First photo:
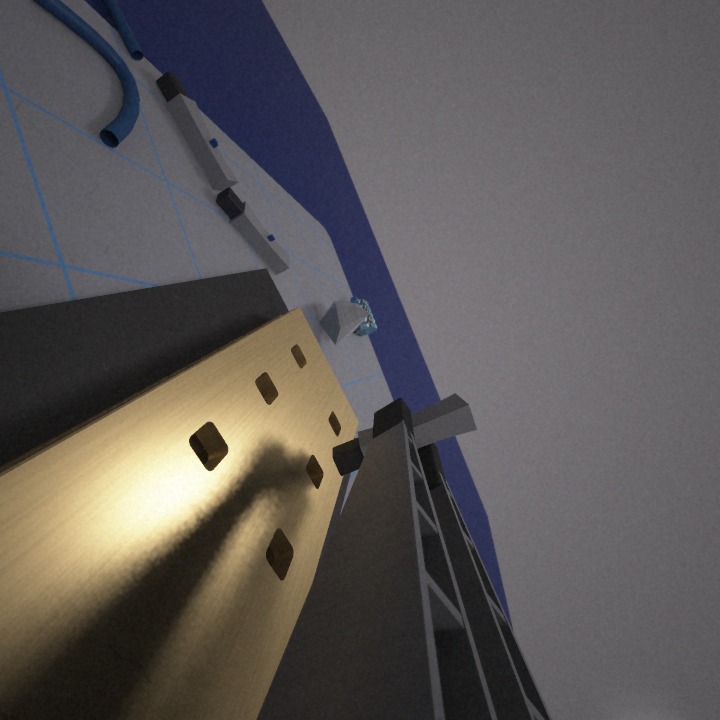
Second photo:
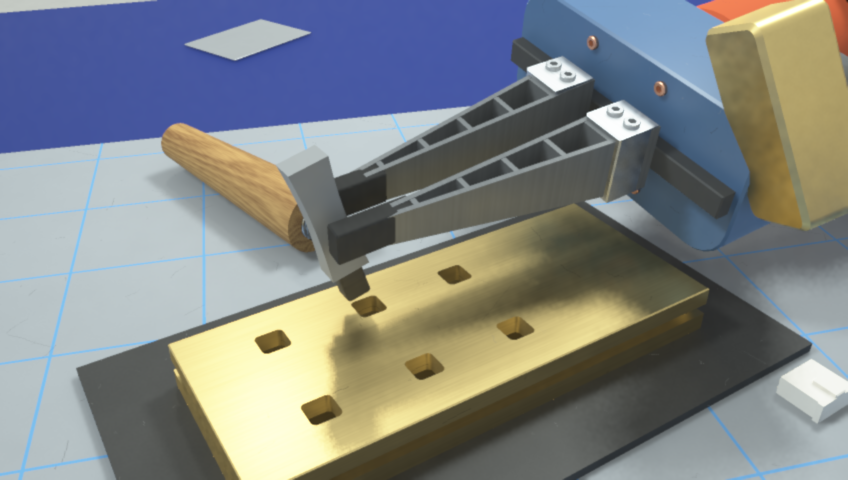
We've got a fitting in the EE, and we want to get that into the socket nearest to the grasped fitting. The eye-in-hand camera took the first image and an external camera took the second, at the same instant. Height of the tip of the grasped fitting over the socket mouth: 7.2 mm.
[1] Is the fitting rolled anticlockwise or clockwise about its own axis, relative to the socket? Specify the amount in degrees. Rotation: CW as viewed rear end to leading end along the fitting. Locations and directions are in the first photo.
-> Clockwise, 2°
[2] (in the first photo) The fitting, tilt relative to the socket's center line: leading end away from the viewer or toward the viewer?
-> Toward
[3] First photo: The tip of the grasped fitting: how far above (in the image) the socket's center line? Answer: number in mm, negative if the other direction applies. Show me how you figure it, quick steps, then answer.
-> Leading end at [336, 461], socket at [315, 471]
Gap along the axis ≈ 7.2 mm
Pushed straight in, it lands at [319, 467]
Its miss has a component of 2.5 px toward the top of the picture
Scale that way ≈ 2.87 px/mm
Offset = 2.5 / 2.87 = 0.9 mm
So: +0.9
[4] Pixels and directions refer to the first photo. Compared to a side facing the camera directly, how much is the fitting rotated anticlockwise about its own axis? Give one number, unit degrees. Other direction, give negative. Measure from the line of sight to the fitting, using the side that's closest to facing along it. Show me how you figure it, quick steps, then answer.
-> Across its leading end, its midline runs from [332, 452] to [340, 470]
Square to the camera, that would run from [332, 451] to [340, 472]
So it's rolled about 27° anticlockwise
So: +27
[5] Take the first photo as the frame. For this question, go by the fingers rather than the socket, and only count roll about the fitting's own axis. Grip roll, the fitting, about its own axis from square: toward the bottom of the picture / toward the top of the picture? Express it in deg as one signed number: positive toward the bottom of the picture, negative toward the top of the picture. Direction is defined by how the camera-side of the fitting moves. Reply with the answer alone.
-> +1
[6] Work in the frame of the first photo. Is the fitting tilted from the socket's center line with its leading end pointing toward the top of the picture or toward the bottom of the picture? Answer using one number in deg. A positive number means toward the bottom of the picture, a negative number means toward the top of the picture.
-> +4
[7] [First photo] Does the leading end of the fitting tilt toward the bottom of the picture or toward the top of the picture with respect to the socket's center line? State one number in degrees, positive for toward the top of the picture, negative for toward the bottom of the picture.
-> -4
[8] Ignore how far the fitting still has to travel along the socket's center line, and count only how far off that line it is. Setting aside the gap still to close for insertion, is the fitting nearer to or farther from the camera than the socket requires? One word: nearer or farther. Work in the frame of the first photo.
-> farther
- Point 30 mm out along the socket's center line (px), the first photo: [392, 446]
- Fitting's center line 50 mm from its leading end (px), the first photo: [465, 410]
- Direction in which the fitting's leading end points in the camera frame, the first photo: [-0.93, 0.37, 0.00]
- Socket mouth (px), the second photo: [368, 306]
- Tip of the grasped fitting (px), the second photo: [355, 290]
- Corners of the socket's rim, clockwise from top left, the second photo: [349, 303], [374, 294], [388, 308], [362, 318]
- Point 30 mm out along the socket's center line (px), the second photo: [364, 228]
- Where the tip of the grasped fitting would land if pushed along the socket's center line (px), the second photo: [356, 308]
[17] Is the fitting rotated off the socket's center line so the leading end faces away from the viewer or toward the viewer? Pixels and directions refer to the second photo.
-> Away
